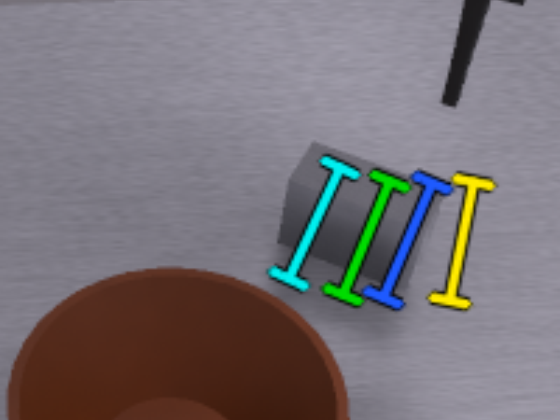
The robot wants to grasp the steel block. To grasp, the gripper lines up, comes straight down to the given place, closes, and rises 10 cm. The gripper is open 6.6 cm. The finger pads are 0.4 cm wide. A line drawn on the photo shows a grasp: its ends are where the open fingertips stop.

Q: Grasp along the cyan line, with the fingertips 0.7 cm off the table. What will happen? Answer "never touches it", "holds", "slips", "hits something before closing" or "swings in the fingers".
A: holds
